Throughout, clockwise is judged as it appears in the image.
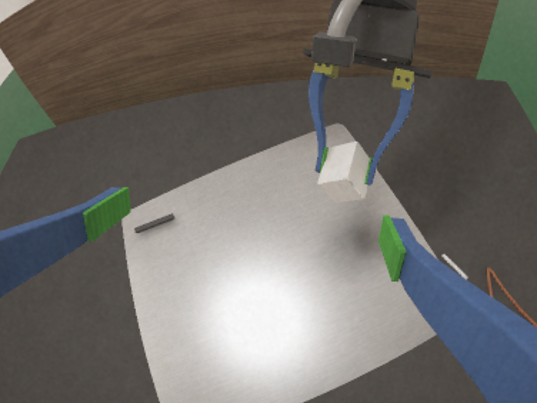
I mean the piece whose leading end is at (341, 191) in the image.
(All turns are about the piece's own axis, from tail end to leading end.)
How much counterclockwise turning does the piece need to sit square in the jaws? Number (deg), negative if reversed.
-31

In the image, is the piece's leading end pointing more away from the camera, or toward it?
Toward

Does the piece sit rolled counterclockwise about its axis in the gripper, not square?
Yes
